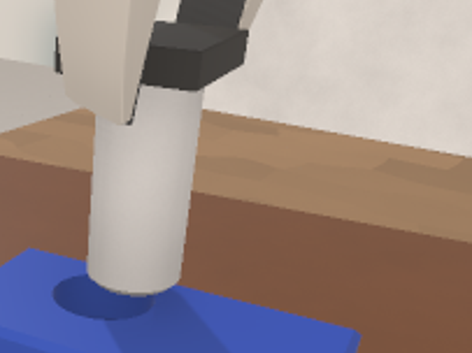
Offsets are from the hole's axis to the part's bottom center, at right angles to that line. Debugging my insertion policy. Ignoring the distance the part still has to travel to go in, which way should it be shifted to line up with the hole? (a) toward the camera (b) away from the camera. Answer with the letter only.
a

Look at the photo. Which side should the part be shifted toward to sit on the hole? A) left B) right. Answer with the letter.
A

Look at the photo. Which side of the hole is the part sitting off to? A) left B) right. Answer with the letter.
B
